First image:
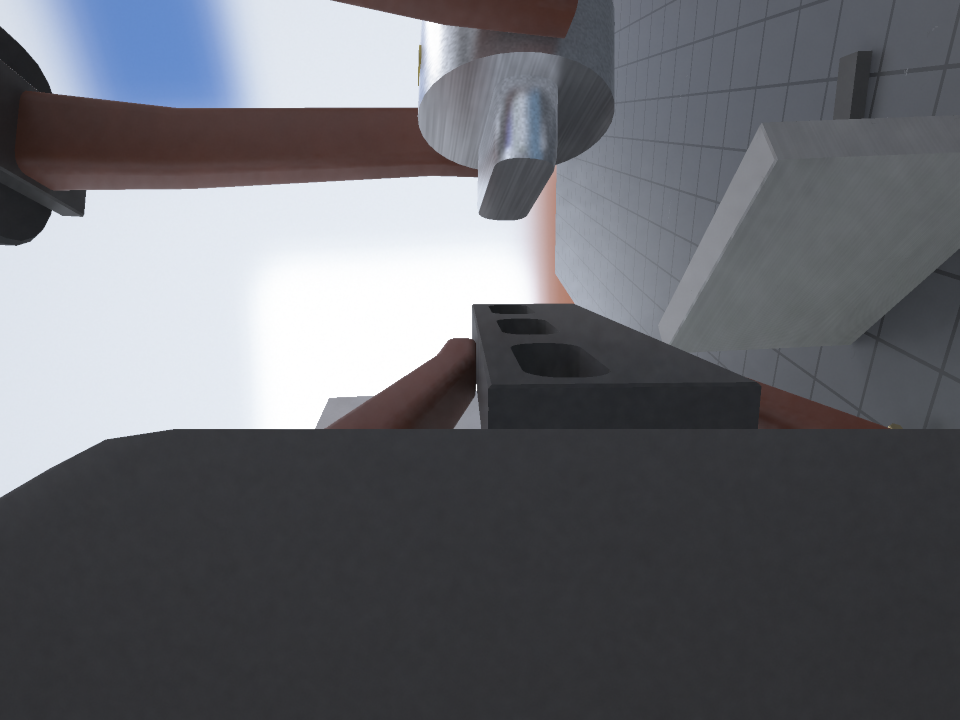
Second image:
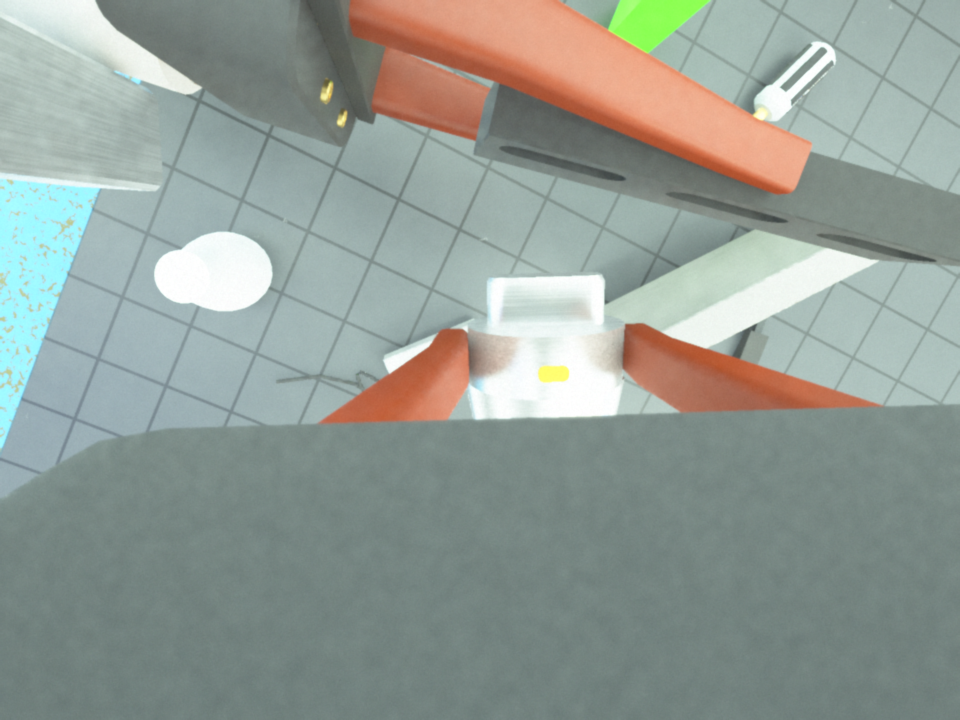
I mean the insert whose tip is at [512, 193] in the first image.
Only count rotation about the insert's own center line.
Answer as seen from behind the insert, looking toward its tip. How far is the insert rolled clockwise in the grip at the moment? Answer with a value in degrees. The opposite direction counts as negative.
0
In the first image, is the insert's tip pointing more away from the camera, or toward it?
Toward
